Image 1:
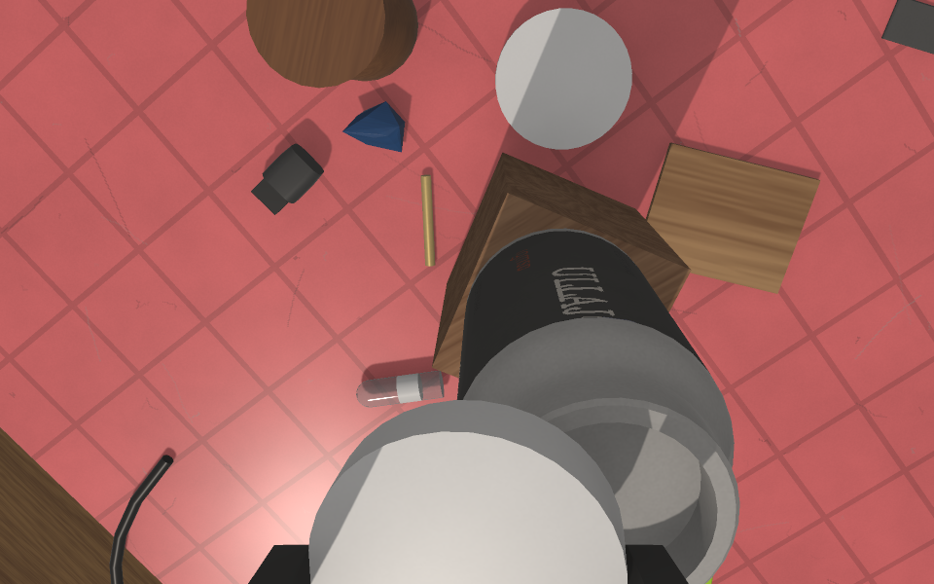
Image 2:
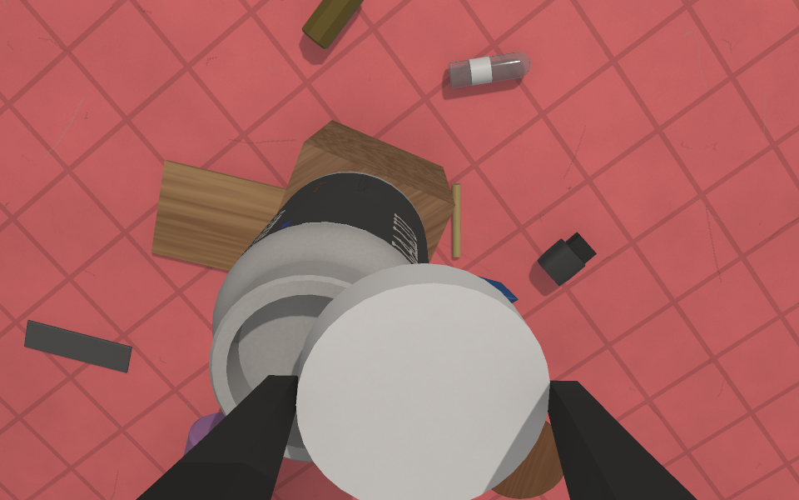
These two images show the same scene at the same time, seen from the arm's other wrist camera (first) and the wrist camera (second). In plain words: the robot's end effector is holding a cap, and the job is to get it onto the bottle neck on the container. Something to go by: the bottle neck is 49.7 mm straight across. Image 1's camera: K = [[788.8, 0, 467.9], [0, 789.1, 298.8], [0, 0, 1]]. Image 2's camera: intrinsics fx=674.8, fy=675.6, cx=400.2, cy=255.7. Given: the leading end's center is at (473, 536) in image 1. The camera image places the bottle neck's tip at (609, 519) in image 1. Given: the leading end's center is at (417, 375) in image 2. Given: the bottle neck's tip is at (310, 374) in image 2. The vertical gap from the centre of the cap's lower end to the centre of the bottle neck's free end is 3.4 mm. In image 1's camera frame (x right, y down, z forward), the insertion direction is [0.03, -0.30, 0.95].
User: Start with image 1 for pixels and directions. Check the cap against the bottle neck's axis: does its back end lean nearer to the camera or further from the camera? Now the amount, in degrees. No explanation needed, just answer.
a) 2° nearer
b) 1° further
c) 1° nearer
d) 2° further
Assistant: a
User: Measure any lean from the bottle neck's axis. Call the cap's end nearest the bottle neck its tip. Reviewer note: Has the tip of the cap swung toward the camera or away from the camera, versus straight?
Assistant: The tip has swung 2° away from the camera.
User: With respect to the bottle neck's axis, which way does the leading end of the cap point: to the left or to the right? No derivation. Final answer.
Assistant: right
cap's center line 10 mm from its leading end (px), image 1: (466, 568)
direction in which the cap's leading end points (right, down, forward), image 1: [0.14, -0.28, 0.95]
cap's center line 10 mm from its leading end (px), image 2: (423, 396)
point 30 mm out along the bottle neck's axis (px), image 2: (289, 442)
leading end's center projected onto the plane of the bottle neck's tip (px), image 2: (417, 368)
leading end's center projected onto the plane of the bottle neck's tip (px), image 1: (474, 525)
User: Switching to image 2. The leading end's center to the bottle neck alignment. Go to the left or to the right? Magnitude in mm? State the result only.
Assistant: left, 25 mm
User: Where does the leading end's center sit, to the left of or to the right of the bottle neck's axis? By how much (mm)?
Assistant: right, 25 mm
